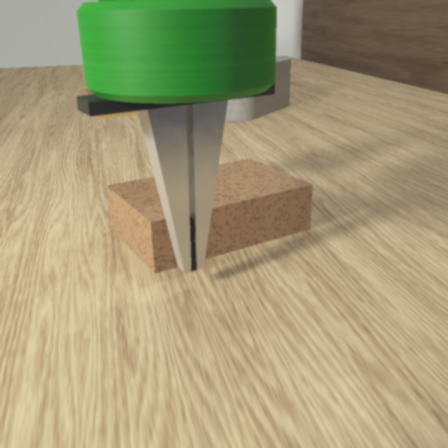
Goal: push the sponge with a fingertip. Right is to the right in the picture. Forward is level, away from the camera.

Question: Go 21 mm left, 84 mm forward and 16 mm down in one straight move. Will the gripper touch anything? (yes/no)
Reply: yes
